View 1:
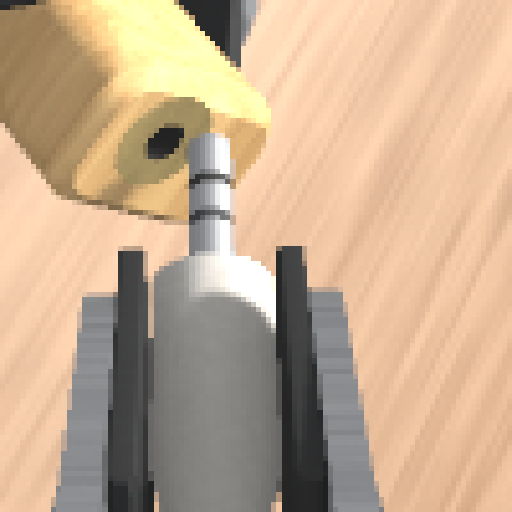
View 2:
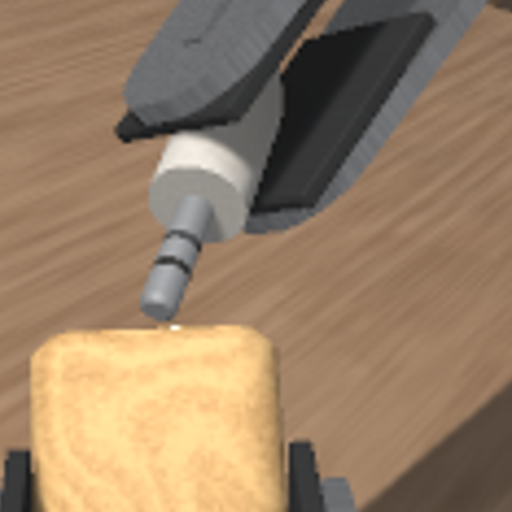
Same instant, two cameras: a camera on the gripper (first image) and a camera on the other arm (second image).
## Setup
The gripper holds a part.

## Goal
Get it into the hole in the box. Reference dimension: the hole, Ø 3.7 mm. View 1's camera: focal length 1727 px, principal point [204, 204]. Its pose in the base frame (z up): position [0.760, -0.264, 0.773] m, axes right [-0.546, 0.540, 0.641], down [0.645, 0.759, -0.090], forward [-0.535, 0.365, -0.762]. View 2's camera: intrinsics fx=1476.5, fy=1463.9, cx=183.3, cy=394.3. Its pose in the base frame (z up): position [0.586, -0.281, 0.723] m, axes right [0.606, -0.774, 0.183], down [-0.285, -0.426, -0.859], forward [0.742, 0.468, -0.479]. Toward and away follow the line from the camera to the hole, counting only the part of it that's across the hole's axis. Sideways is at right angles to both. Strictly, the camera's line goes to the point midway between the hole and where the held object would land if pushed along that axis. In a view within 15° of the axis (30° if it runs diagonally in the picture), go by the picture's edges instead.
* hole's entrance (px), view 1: [164, 142]
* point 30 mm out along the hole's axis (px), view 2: [164, 33]
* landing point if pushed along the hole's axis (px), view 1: [195, 126]
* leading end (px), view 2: [156, 310]
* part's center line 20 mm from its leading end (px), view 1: [213, 356]

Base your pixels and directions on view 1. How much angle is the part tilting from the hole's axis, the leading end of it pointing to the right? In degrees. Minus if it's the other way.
30.2

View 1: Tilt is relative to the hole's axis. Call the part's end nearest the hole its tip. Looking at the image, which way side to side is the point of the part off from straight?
Right
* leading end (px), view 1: [209, 142]
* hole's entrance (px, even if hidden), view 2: [179, 341]
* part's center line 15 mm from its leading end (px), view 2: [199, 198]
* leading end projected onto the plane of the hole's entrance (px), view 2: [157, 334]

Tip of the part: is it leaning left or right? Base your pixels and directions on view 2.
Left.

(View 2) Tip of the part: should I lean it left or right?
Right.
